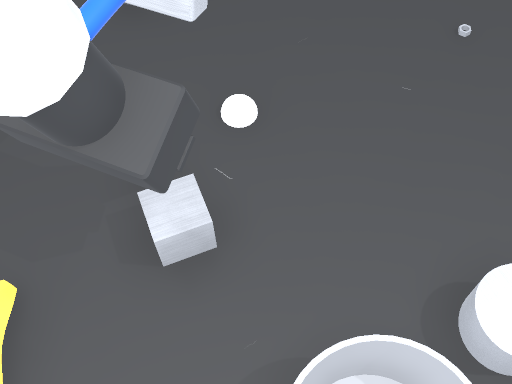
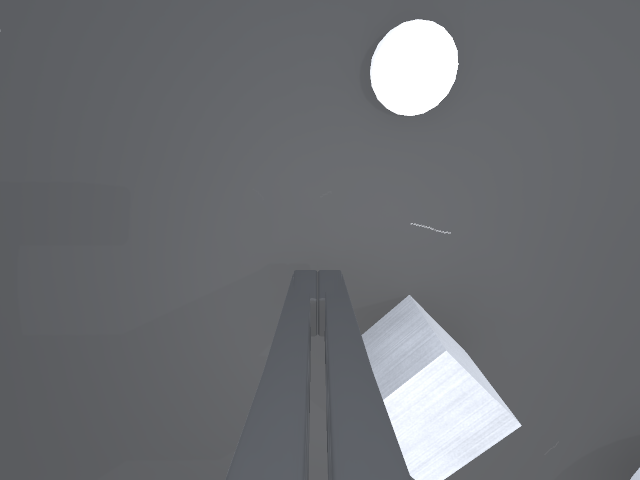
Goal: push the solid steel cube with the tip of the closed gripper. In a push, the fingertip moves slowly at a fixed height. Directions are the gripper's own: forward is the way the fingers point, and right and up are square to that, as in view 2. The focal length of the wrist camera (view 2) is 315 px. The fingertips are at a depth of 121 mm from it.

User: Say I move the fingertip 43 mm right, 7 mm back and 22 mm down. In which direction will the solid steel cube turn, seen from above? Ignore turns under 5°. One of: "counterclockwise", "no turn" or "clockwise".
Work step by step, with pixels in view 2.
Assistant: The push goes from (317, 288) to (424, 340).
In view 2, it goes mostly right.
The center of mass is at (417, 383). Projected to the push's height, it's at (412, 371).
The push's line passes above the center of mass.
Pushing right, above the center of mass, turns it clockwise.
Answer: clockwise

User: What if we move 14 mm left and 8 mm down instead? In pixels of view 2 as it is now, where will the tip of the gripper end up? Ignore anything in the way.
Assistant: (282, 302)

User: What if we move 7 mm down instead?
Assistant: (317, 300)
